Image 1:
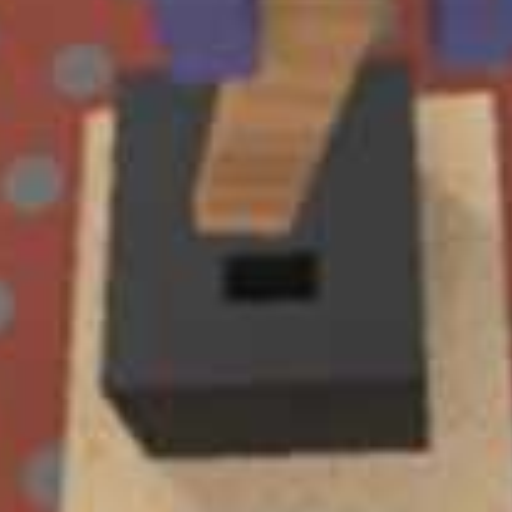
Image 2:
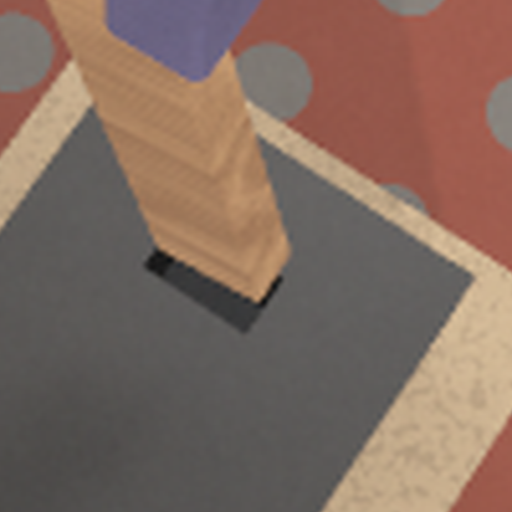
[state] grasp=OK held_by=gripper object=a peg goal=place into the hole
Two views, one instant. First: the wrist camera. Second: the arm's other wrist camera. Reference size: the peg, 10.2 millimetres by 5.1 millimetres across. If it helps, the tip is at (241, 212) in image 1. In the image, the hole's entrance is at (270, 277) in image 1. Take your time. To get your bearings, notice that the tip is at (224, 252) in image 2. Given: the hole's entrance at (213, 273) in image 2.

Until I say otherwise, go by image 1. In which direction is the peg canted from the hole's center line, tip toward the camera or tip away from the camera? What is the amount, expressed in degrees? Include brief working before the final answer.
Tip at (241, 212)
30 mm back along its center line: (278, 99)
If it were straight, that would be at (202, 85)
The difference has a component of 29.5 px toward the camera
At about 9.08 px/mm, that's 29.5 / 9.08 = 3.2 mm
Its tail end leans asin(3.2 / 30) = 6° that way, so its tip points away from the camera
=> away, 6 degrees
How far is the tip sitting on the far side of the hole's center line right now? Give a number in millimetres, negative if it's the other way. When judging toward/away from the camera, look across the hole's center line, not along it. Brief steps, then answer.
Image 1: tip at (241, 212), hole at (270, 277)
Image 2: tip at (224, 252), hole at (213, 273)
Let g be the gap along the axis, d the offset away from image 1's camera, and s the offset to the right in image 1
s ≈ -1.1 mm
In image 1 it looks 8.0 mm out along the axis: 0.38 g + 0.92 d + 0.01 s = 8.0
In image 2 it looks 1.8 mm out along the axis: 0.22 g - 0.96 d + 0.2 s = 1.8
Solving: g = 16.8 mm, d = 1.8 mm
=> 1.8
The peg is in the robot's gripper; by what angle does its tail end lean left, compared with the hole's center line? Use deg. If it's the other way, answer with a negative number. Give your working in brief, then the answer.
Tip at (241, 212)
30 mm back along its center line: (278, 99)
If it were straight, that would be at (202, 85)
The difference has a component of 69.1 px right
At about 10.42 px/mm, that's 69.1 / 10.42 = 6.6 mm
Its tail end leans asin(6.6 / 30) = 13° that way, so its tip points left
=> -13
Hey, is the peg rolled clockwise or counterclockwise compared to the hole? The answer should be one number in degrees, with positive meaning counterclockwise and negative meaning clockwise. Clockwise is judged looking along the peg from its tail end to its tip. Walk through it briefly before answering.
Across its tip, its midline runs from (196, 211) to (285, 213)
Matched to the hole, that would run from (196, 210) to (285, 214)
So it's rolled about 2° counterclockwise
=> 2
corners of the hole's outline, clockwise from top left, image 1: (224, 254), (316, 251), (317, 299), (223, 303)
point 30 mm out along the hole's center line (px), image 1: (240, 172)
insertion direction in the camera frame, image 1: [0.07, 0.44, 0.90]
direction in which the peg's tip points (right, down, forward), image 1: [-0.17, 0.40, 0.90]
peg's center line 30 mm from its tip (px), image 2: (163, 89)
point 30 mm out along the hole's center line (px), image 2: (223, 190)
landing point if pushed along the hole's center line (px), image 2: (219, 293)
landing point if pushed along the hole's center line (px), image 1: (258, 267)
